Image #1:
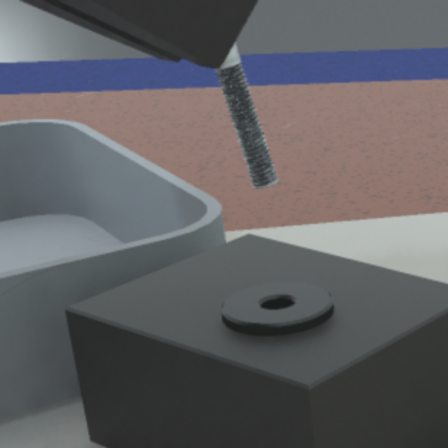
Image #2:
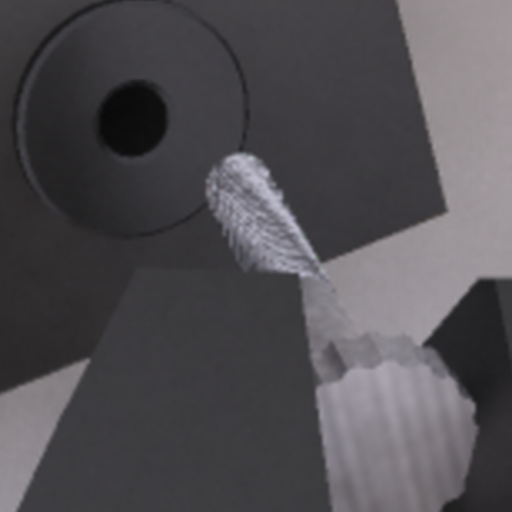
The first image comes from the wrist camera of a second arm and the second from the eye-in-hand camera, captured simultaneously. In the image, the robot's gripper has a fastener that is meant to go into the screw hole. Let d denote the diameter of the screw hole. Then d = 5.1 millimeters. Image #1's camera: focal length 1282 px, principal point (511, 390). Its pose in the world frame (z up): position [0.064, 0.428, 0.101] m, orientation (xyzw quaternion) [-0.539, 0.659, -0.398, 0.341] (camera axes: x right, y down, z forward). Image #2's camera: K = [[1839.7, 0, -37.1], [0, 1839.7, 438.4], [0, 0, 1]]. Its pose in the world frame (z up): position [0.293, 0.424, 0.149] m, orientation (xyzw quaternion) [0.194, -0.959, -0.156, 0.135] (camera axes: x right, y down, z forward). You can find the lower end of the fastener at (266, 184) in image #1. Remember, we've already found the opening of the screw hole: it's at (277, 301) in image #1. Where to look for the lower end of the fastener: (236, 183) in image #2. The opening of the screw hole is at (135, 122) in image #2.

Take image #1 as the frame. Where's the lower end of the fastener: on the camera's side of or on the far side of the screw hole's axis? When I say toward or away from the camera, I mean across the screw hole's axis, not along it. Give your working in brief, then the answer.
Image #1: leading end at (266, 184), screw hole at (277, 301)
Image #2: leading end at (236, 183), screw hole at (135, 122)
Let g be the gap along the axis, d the offset away from image #1's camera, and s the offset to the right in image #1
s ≈ 0.3 mm
In image #1 it looks 17.1 mm out along the axis: 0.93 g + 0.38 d = 17.1
In image #2 it looks 7.2 mm out along the axis: 0.34 g - 0.92 d - 0.17 s = 7.2
Solving: g = 18.8 mm, d = -0.9 mm
Answer: Camera's side
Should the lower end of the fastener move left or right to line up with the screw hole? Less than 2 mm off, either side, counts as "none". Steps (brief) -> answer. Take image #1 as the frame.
Leading end at (266, 184), screw hole at (277, 301)
Gap along the axis ≈ 18.8 mm
Pushed straight in, it lands at (279, 303)
Its miss has a component of 1.8 px right
Scale that way ≈ 6.68 px/mm
Offset = 1.8 / 6.68 = 0.3 mm
Answer: none
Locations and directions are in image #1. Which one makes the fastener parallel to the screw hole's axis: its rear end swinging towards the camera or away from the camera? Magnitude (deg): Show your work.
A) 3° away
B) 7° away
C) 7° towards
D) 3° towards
Leading end at (266, 184)
10 mm back along its center line: (244, 117)
If it were straight, that would be at (258, 115)
The difference has a component of 0.9 px away from the camera
At about 1.79 px/mm, that's 0.9 / 1.79 = 0.5 mm
Its rear end leans asin(0.5 / 10) = 3° that way, so its leading end points towards the camera
Answer: D
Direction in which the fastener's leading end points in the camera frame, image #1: [0.22, 0.87, 0.43]
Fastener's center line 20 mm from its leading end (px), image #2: (314, 330)
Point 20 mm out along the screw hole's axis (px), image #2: (230, 187)
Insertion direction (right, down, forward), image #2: [-0.20, -0.35, 0.92]
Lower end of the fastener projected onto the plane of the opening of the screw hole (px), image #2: (147, 123)
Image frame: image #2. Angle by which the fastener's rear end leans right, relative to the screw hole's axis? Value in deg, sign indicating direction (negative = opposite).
-7
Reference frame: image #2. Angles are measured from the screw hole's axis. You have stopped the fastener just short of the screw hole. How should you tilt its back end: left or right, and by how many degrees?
Right, 7°
